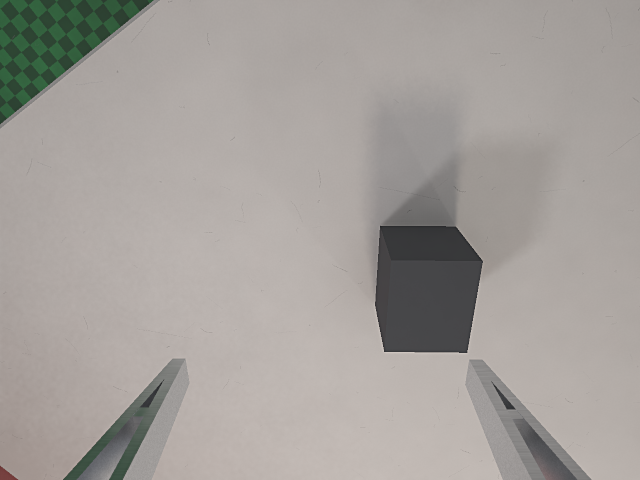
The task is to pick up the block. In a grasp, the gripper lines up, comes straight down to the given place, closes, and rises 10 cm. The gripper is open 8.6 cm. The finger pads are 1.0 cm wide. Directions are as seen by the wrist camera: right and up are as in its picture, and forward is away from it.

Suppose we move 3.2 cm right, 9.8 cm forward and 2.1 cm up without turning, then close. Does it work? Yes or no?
Yes

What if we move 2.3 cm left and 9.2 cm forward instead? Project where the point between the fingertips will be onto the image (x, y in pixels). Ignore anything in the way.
(280, 316)

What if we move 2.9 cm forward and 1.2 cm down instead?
(325, 378)
